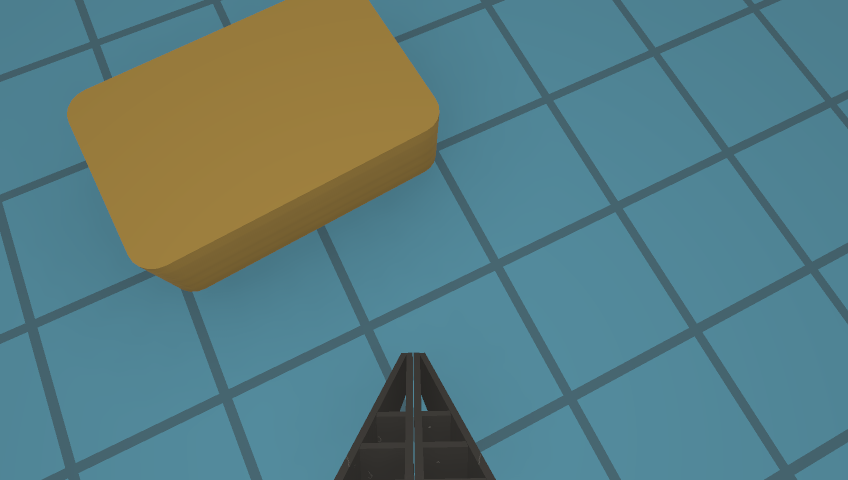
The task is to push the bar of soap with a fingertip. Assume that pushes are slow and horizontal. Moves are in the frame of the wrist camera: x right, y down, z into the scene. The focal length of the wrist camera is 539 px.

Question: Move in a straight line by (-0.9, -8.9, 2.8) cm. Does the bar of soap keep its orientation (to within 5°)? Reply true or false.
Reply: false

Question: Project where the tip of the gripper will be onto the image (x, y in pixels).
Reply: (385, 69)

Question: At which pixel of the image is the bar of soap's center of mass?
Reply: (267, 133)
